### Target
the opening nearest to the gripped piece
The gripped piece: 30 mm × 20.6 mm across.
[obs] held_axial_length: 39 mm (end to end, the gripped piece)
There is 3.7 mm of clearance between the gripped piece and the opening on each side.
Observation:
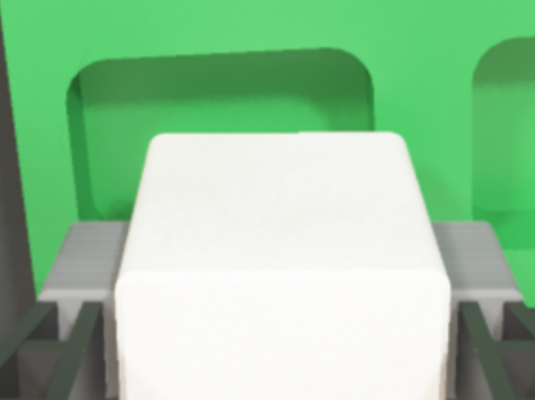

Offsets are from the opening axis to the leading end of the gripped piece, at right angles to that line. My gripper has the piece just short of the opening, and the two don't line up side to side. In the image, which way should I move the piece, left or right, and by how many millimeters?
Left, 6.6 mm

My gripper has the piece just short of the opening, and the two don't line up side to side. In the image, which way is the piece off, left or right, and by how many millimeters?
Right, 6.6 mm

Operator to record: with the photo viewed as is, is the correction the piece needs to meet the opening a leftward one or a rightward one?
Leftward

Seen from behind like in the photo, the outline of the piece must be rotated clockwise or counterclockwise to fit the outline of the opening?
counterclockwise

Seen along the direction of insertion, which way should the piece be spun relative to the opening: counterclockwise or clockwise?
It should be spun counterclockwise.

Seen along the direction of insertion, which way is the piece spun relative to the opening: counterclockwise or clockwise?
It's spun clockwise.

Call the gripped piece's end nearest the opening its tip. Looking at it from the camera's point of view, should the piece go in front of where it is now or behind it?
front

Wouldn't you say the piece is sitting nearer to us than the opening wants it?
No
